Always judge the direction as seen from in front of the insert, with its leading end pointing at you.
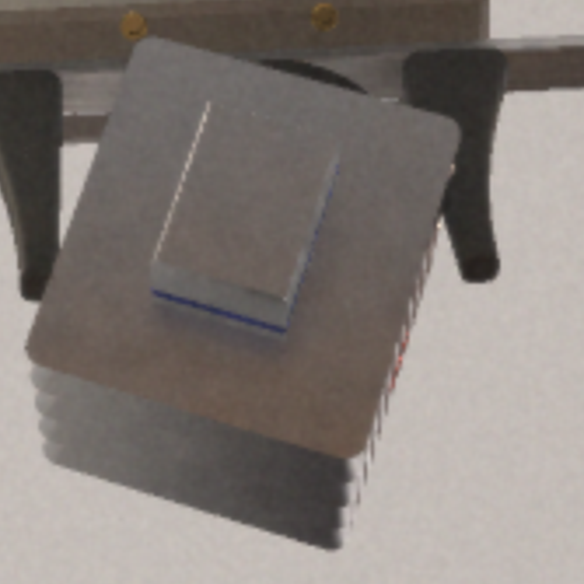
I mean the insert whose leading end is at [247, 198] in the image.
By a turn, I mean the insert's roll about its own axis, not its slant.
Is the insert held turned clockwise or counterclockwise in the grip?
Clockwise

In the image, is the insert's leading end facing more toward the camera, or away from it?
Toward
